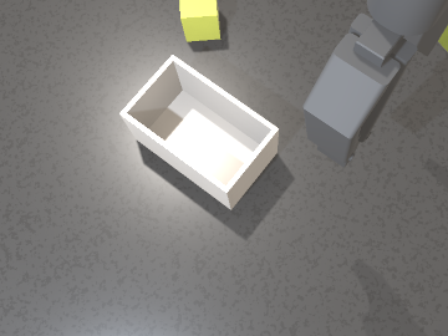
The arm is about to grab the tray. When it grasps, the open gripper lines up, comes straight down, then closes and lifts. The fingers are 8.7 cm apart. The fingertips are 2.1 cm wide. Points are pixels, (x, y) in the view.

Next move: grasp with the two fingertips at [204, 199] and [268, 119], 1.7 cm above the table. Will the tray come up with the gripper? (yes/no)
yes
